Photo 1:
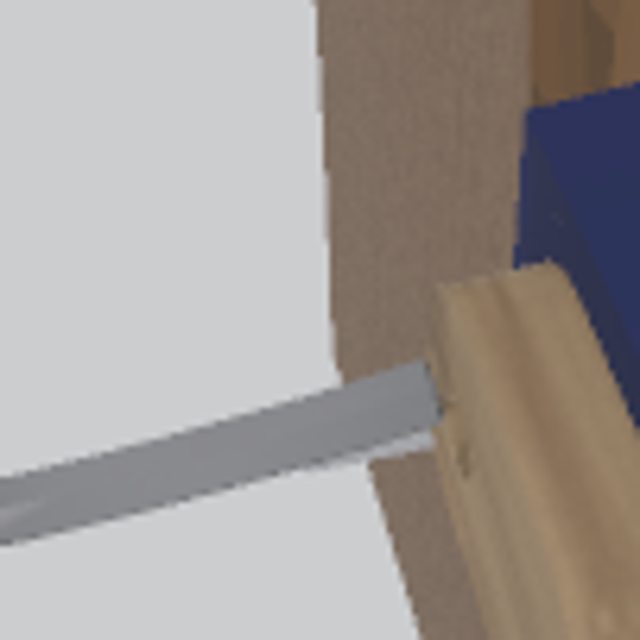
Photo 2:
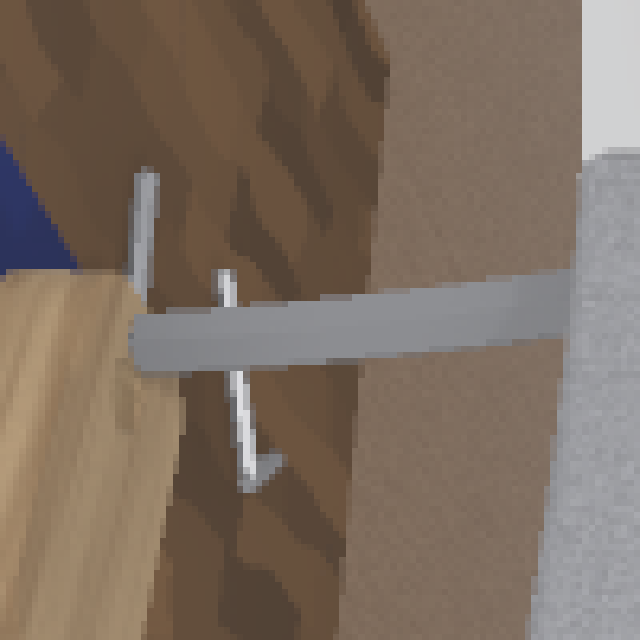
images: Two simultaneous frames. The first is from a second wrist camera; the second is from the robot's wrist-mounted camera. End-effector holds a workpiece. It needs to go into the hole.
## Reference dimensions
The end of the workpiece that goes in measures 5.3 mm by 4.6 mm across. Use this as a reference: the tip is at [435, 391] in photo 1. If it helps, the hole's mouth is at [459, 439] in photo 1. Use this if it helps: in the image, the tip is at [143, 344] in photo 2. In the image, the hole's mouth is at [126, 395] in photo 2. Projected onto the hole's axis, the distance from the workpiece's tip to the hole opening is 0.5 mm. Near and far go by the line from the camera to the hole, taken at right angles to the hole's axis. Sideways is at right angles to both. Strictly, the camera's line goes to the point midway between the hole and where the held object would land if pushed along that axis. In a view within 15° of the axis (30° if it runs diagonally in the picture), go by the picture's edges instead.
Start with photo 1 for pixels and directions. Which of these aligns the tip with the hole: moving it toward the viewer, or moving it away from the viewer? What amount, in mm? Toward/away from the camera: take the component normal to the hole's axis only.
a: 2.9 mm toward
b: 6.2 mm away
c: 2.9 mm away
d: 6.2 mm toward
a
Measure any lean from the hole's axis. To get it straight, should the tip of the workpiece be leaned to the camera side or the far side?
Lean it 7° to the far side.
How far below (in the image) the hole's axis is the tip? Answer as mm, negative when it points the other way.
-3.6
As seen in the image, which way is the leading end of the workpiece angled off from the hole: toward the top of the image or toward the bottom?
top
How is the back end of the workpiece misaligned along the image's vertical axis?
Tilted down
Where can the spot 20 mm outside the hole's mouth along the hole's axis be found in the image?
[155, 498]
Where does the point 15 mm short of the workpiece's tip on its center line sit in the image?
[218, 457]
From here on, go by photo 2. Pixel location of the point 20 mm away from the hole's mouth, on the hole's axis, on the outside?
[392, 397]
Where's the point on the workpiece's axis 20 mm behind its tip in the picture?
[389, 324]
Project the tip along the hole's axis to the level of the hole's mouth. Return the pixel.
[137, 344]
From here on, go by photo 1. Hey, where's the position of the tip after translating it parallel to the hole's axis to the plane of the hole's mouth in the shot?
[442, 389]
